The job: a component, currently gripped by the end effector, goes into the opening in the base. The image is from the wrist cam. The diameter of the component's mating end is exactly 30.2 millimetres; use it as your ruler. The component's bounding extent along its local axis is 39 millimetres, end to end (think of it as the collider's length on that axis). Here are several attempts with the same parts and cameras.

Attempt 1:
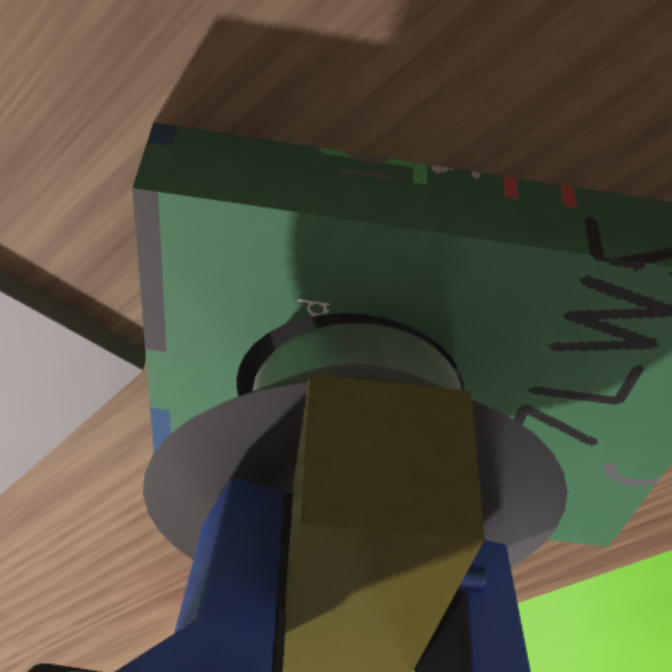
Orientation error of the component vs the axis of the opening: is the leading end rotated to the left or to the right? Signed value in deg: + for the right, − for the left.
-2
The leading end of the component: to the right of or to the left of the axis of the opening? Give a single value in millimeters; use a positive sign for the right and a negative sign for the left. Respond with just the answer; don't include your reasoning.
+1.1
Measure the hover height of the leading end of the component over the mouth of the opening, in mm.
2.2 mm

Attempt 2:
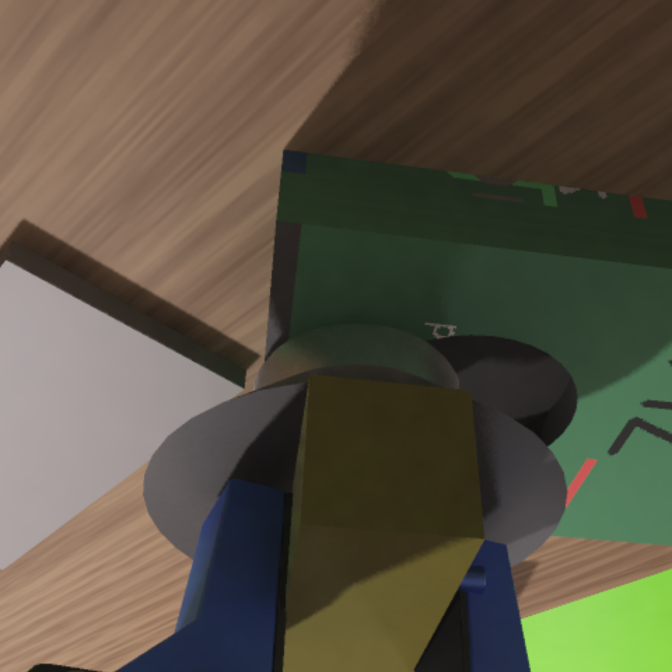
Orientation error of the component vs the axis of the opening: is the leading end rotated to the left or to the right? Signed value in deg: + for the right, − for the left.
0
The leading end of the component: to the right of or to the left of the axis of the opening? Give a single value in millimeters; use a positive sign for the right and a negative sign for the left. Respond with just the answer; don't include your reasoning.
-15.6
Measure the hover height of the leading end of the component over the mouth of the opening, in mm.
0.5 mm

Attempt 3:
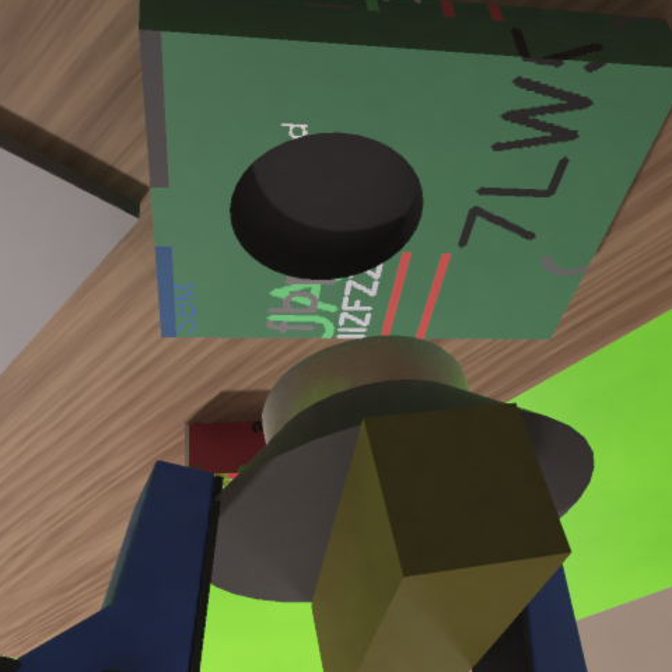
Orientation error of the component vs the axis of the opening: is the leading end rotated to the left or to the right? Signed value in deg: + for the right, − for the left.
-5
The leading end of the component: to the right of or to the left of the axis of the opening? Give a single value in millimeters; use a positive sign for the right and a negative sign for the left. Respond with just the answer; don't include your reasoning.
+1.6
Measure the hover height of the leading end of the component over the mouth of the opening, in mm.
43.5 mm

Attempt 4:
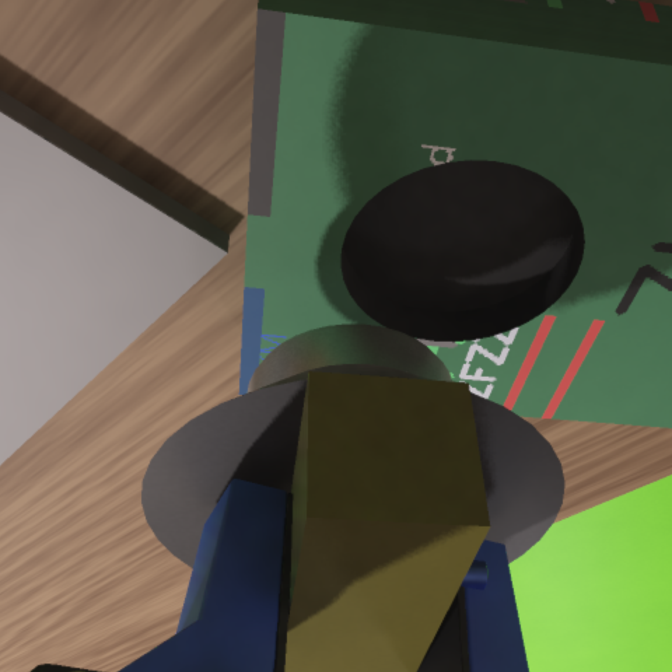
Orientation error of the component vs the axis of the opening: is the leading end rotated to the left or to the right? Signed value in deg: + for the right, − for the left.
-1
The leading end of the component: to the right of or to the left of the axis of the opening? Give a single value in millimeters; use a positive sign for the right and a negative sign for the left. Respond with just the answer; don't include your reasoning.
-17.1
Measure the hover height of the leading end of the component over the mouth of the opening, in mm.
12.5 mm

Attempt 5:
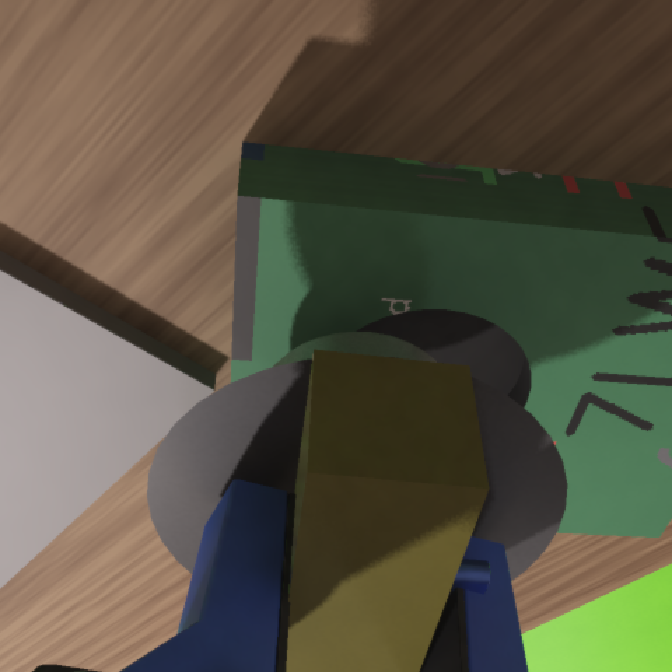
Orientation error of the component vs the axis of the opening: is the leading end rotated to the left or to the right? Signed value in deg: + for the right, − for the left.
+2
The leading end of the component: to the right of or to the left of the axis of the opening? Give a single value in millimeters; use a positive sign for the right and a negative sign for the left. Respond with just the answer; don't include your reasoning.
-10.3
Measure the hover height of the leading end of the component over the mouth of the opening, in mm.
6.7 mm

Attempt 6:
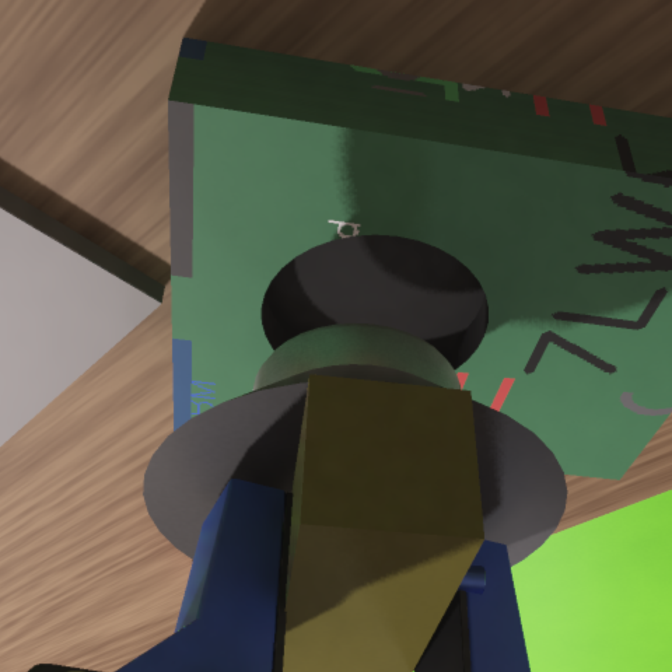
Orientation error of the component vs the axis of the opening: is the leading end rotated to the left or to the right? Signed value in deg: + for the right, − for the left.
0
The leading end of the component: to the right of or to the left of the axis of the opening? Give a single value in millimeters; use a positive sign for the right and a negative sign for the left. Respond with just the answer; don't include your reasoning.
-2.5
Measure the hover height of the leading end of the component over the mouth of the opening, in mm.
11.3 mm

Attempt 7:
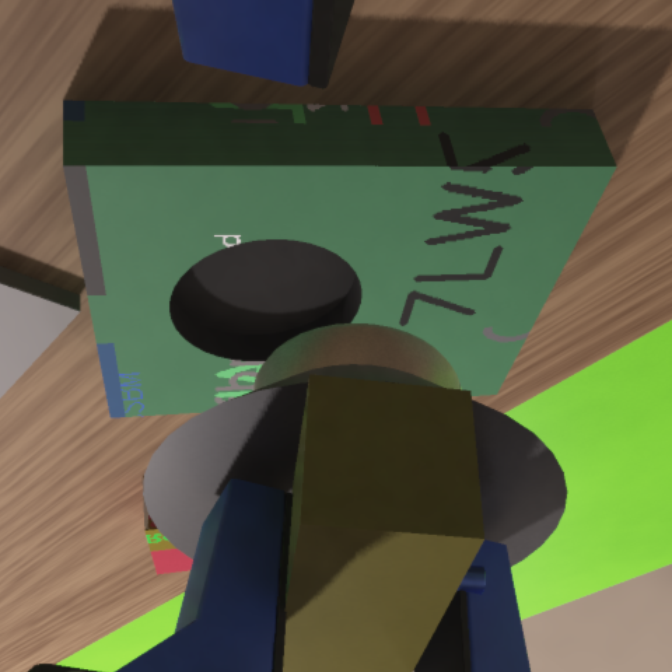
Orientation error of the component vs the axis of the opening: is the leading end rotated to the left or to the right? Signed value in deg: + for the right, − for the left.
+10
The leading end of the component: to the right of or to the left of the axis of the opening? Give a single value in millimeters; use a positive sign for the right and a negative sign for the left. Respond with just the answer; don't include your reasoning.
+12.1
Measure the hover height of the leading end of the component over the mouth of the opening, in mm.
30.6 mm

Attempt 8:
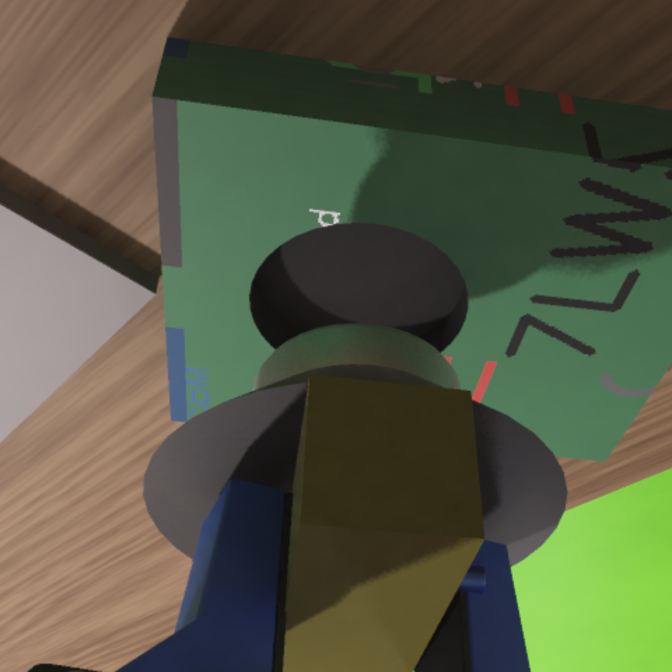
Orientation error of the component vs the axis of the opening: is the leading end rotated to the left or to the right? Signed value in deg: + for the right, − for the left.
0
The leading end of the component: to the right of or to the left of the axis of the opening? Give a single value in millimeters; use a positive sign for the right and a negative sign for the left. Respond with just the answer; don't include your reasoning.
0.0
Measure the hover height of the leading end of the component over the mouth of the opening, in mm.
16.6 mm
